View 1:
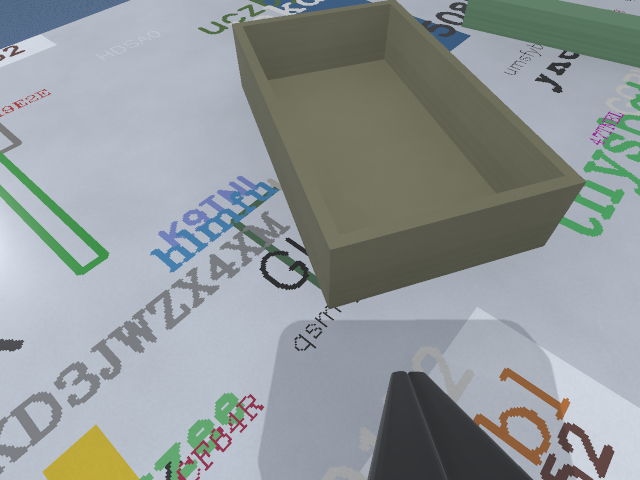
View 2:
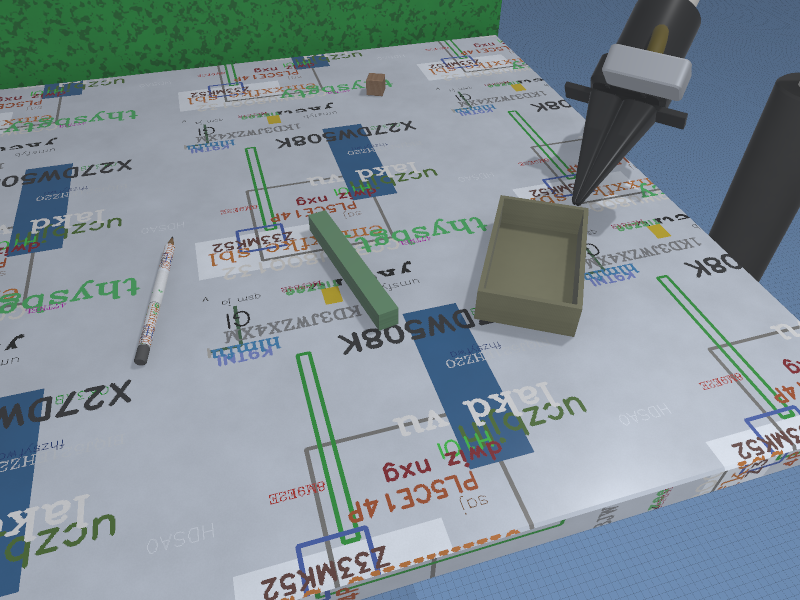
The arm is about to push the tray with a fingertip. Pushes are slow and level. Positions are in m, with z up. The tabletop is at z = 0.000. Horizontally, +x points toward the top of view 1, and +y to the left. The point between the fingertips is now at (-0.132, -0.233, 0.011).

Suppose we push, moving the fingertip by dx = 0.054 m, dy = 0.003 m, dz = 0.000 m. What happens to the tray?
It slides along with almost no turn.

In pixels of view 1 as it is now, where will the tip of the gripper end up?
(377, 217)

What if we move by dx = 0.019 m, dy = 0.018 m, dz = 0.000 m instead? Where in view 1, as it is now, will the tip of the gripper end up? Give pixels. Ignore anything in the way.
(330, 313)
